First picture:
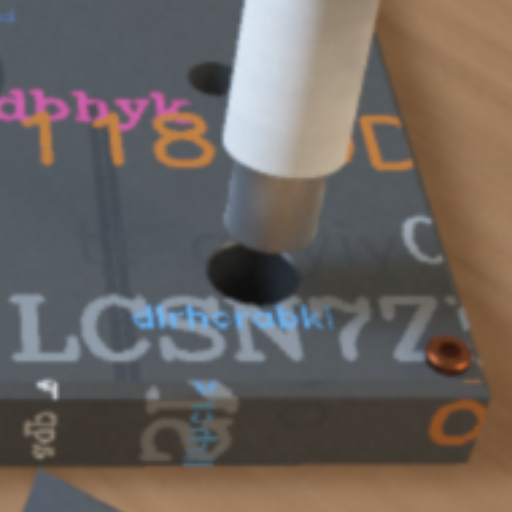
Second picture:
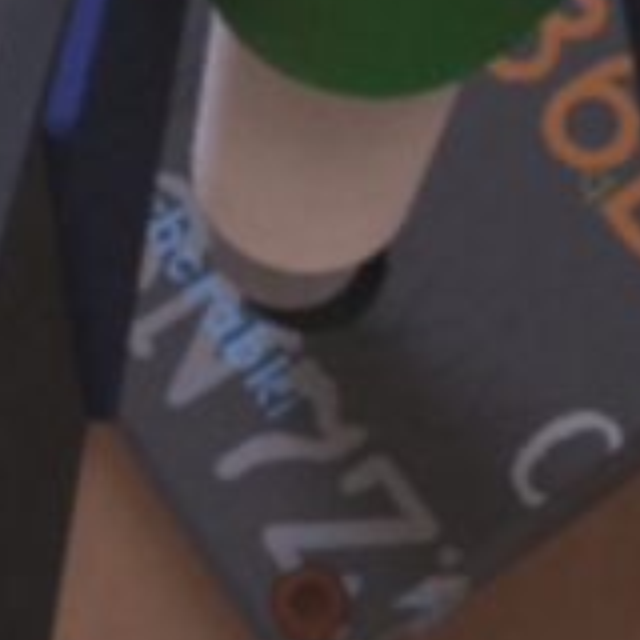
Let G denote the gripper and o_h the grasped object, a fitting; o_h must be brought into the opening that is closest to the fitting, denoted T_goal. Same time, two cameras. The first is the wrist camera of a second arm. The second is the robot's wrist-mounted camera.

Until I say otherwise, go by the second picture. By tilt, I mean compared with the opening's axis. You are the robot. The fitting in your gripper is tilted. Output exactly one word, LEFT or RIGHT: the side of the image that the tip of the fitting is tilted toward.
LEFT
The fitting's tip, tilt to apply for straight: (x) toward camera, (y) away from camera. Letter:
y
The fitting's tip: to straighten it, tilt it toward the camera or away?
Away, by 2°.
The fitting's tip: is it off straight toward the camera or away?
Toward, by 2°.
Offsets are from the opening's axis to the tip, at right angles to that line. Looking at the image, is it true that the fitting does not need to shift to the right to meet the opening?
No
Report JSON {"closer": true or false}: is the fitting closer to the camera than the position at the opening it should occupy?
{"closer": true}
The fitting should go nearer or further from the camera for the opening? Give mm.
Further, 1 mm.
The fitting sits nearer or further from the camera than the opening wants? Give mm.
Nearer, 1 mm.
